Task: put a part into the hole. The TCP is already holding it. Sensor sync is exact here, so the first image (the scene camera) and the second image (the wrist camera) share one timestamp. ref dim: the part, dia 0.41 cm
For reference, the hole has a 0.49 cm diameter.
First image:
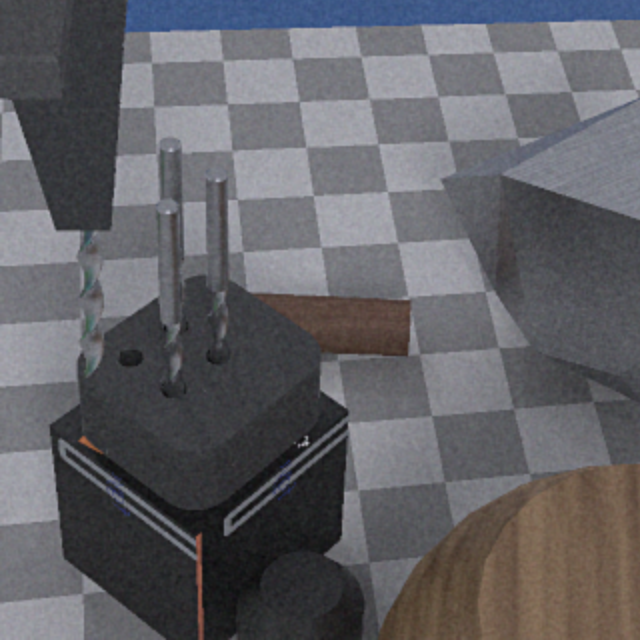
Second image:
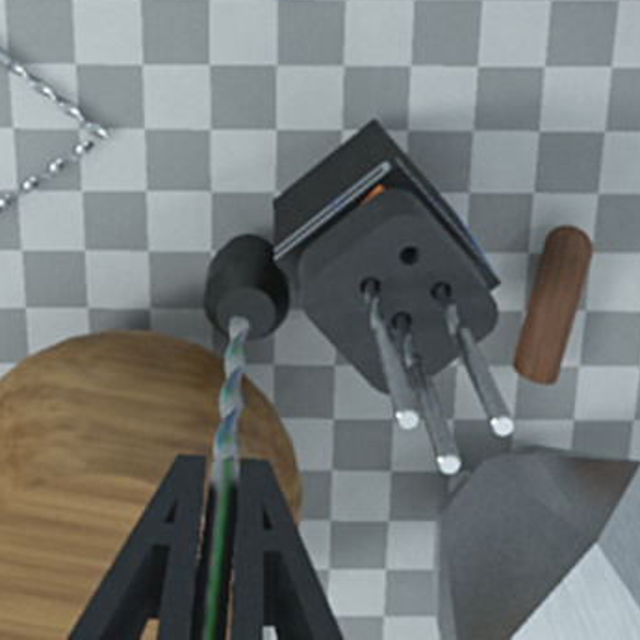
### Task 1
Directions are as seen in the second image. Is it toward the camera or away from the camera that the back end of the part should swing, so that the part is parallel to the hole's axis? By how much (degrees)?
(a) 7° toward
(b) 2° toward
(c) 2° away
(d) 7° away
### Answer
b
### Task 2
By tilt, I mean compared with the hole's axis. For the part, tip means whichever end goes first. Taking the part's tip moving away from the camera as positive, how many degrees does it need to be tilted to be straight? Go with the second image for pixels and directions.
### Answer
2°
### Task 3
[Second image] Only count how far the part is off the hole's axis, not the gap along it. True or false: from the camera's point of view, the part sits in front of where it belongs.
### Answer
True
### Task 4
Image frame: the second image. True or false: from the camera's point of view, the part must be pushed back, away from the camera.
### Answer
True
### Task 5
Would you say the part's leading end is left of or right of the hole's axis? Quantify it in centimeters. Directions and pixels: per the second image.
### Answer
left, 3.71 cm
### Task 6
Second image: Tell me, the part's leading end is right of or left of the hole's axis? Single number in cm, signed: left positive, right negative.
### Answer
3.71
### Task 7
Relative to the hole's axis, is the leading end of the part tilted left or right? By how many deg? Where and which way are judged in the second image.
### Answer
right, 2°
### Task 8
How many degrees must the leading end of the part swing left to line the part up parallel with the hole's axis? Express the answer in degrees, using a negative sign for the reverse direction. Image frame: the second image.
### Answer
2
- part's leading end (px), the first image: (92, 368)
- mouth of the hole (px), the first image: (130, 357)
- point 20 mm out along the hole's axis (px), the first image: (126, 287)
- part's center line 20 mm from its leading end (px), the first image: (90, 287)
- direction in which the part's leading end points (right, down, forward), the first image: [-0.19, 0.73, 0.65]
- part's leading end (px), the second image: (241, 322)
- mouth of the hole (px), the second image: (410, 256)
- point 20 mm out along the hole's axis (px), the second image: (427, 297)
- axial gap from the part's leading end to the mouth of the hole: 4.03 cm
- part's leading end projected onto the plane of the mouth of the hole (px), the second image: (246, 232)
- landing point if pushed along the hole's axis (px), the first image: (103, 516)
